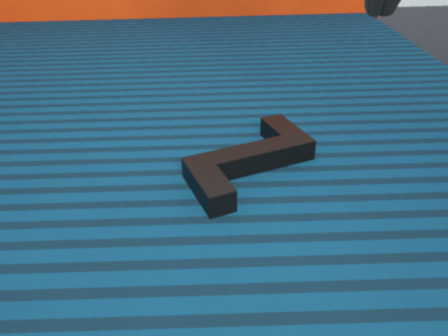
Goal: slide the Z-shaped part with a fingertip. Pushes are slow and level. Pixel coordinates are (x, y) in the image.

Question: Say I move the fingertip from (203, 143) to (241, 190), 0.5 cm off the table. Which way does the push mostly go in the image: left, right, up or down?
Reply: down

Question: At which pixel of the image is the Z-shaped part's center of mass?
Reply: (250, 158)

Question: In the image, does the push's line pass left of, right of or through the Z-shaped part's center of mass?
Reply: Left of it

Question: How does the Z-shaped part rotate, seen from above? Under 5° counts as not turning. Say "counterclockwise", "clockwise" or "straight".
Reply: counterclockwise
